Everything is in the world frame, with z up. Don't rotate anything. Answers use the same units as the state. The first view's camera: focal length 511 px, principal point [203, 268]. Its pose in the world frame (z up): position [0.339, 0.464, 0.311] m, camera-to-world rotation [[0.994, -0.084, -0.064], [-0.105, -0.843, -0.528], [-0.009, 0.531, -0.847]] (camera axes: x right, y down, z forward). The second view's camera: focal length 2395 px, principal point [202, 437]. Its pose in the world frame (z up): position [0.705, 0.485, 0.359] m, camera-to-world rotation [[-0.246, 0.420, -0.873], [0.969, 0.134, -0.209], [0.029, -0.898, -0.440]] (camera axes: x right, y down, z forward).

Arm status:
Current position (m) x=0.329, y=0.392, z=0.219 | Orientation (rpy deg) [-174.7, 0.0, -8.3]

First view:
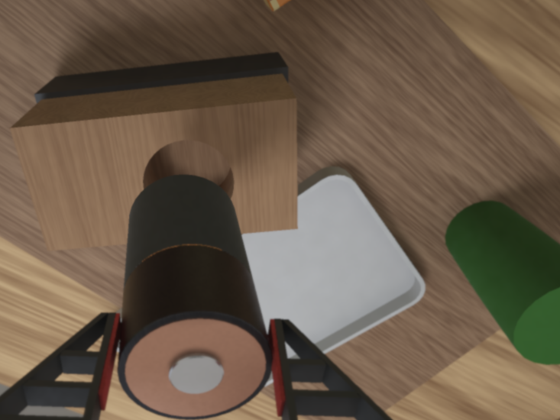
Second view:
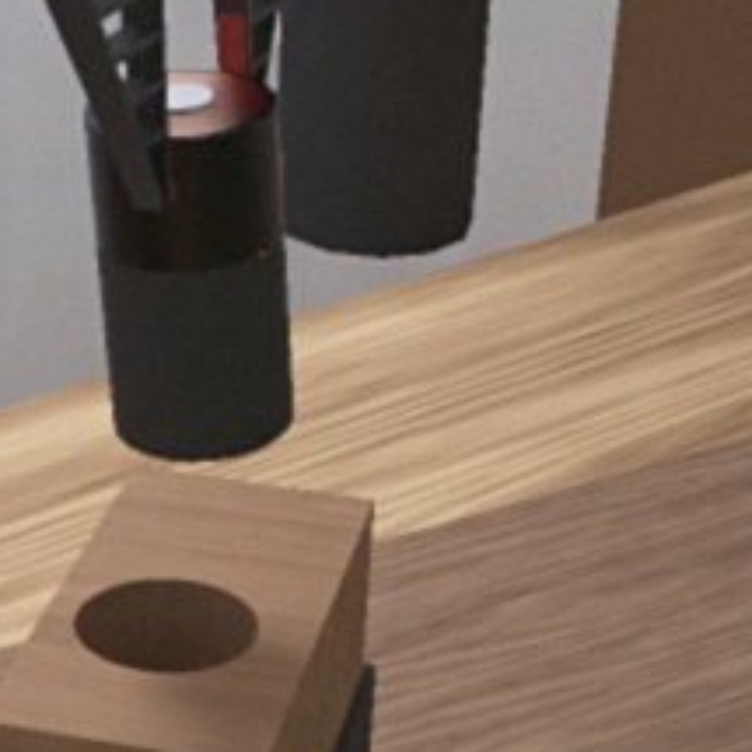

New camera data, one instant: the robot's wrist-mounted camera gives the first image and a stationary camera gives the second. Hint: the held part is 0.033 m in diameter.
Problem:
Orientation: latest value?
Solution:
[-174.7, 0.0, -8.3]
